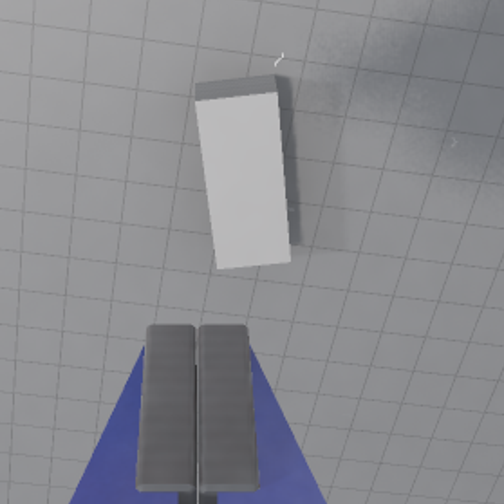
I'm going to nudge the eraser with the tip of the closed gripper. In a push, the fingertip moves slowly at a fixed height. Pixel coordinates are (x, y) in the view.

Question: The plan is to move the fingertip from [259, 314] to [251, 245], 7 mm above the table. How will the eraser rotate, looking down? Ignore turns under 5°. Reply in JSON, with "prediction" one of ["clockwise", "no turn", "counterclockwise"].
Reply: {"prediction": "no turn"}
